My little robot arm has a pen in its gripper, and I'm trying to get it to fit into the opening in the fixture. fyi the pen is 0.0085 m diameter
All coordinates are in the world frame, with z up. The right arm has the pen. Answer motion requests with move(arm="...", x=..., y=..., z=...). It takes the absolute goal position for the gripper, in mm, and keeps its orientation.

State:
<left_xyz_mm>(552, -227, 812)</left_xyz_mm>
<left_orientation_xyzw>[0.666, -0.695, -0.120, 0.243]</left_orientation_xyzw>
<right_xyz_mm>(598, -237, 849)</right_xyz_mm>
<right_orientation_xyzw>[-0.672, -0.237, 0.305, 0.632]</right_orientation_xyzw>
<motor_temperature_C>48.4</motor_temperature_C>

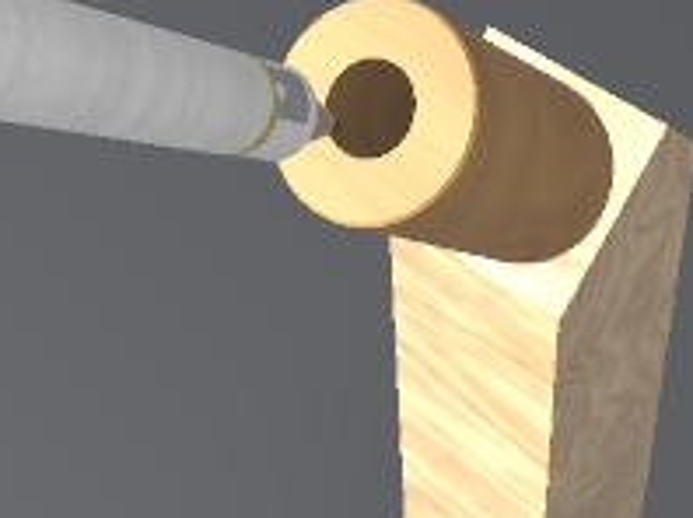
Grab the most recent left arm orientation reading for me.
[0.666, -0.695, -0.120, 0.243]
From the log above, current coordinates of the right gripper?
(598, -237, 849)
